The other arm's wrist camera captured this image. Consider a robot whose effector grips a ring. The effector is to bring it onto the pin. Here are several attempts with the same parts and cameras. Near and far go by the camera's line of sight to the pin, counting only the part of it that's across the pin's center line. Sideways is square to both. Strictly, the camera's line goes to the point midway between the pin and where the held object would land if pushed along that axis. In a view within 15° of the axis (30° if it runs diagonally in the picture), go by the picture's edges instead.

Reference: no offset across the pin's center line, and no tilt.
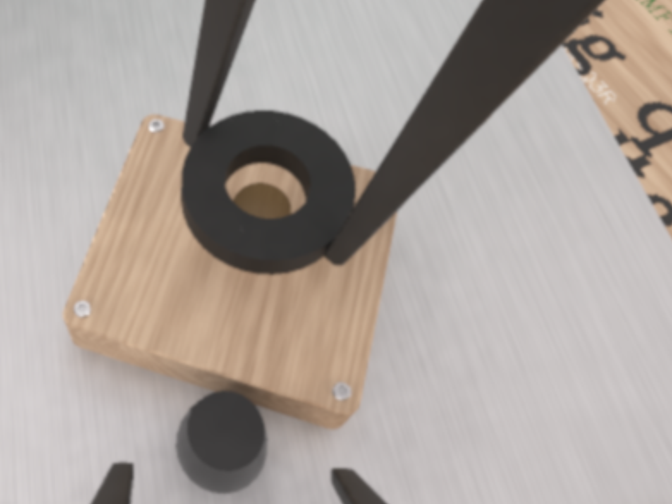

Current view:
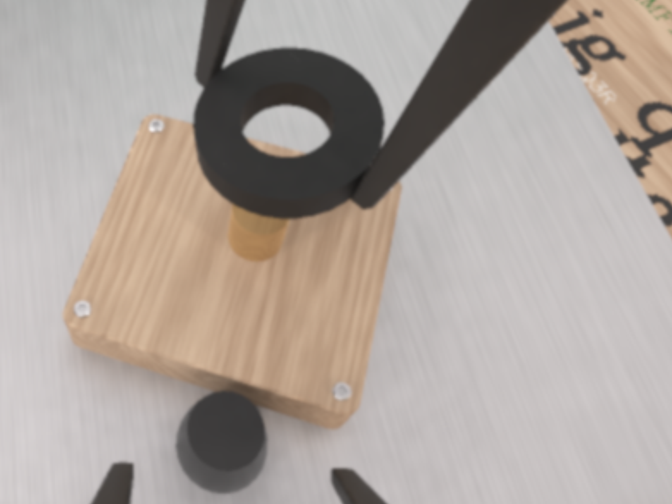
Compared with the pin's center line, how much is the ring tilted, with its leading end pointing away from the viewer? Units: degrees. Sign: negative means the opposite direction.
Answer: 0

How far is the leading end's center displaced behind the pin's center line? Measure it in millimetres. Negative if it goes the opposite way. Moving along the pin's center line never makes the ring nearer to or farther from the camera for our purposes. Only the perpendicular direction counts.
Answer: 6.1

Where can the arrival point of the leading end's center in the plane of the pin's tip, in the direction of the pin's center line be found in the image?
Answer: (273, 191)

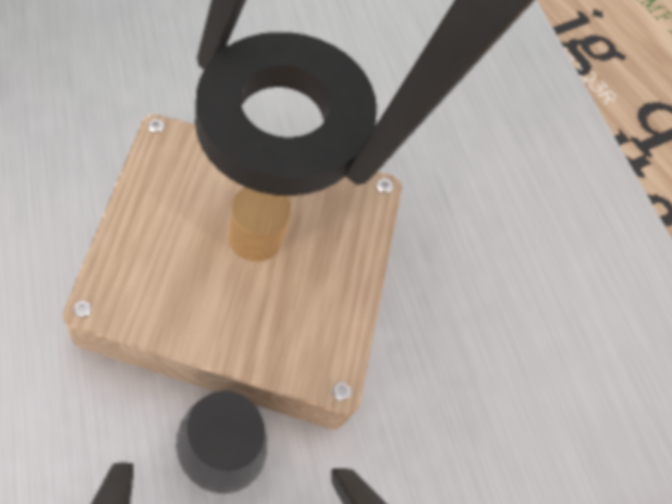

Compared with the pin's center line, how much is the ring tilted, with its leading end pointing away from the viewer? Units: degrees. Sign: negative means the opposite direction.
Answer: 0

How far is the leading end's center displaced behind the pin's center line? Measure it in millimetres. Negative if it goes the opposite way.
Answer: 14.6

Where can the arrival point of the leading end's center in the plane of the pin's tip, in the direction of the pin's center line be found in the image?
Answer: (271, 164)

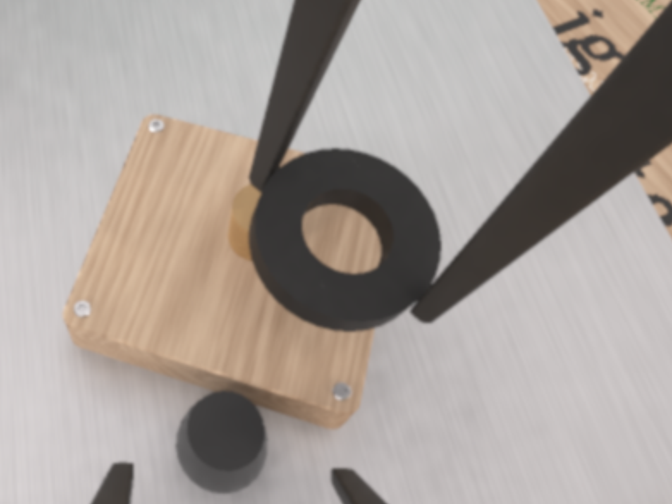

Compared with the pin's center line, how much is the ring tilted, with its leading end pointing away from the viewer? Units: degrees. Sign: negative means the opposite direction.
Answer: 2

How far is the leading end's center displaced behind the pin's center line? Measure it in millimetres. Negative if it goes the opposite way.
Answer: -9.3

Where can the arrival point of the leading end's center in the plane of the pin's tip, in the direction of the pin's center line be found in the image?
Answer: (328, 262)

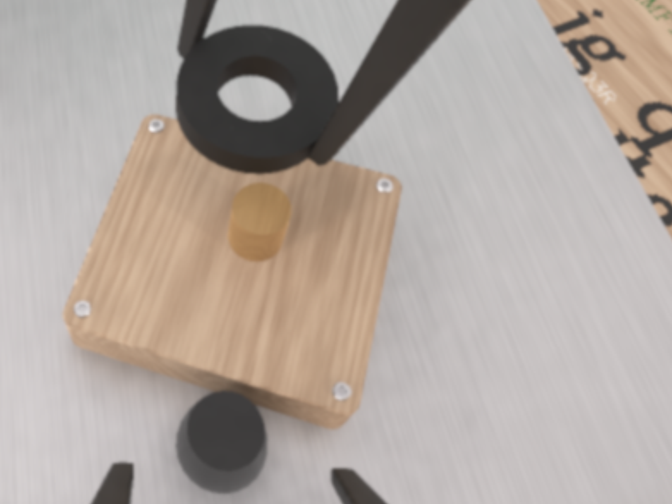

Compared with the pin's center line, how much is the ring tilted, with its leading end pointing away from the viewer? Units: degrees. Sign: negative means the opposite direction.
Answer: 1

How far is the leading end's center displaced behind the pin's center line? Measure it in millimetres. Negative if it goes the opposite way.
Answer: 28.3

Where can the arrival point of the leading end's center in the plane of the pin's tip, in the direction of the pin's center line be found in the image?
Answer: (250, 121)
